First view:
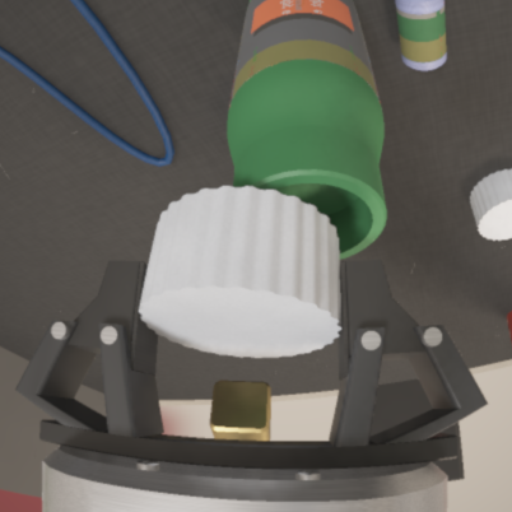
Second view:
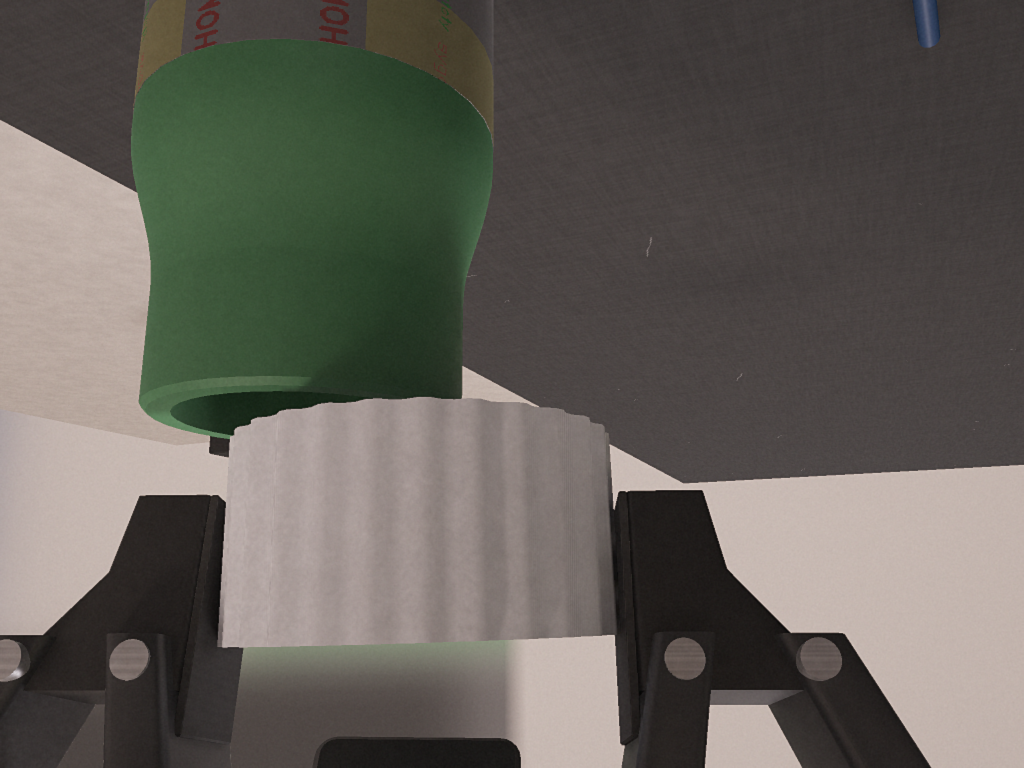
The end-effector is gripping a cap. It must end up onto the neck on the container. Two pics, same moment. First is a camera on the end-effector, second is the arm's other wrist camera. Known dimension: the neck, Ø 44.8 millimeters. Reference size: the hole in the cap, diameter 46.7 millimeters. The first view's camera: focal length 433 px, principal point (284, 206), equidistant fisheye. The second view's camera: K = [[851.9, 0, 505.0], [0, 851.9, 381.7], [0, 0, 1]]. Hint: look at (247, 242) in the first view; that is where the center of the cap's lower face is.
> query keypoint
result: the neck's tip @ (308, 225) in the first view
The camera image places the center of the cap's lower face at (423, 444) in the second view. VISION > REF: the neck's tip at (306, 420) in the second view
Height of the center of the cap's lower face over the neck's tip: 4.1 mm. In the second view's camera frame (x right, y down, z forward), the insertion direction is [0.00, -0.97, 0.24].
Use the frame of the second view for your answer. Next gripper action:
Swing the cap's back end 2° away from the viewer, pivoting on its leading end. Shift the cap 16.5 mm to the left and 5.7 mm away from the viewer. Then push it straight on.
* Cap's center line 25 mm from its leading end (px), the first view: (239, 325)
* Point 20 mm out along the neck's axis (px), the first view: (309, 288)
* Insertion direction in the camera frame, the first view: [0.01, -0.79, 0.62]
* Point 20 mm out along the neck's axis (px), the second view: (298, 562)
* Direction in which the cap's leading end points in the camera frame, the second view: [-0.03, -0.96, 0.27]
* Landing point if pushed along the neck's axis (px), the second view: (424, 416)
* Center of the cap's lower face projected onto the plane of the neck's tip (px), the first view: (248, 230)
